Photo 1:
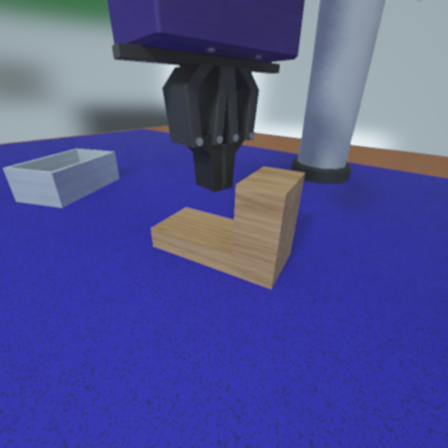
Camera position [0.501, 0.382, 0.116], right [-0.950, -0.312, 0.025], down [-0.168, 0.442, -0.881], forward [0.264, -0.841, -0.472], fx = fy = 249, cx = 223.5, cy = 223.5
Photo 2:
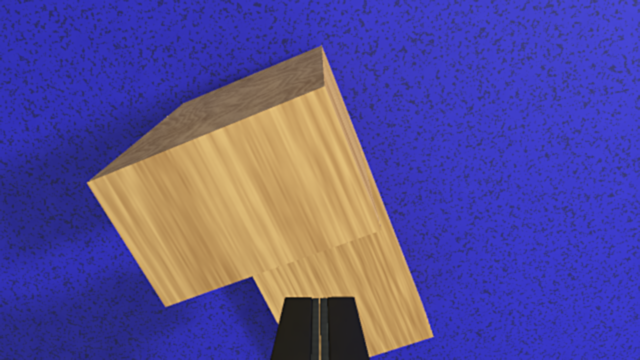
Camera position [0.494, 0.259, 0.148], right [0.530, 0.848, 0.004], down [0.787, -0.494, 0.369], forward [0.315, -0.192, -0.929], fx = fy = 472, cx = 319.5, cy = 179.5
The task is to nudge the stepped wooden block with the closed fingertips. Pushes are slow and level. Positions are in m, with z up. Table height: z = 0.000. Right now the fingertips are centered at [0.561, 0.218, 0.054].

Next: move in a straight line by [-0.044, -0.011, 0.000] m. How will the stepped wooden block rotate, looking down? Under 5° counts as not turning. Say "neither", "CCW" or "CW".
CW
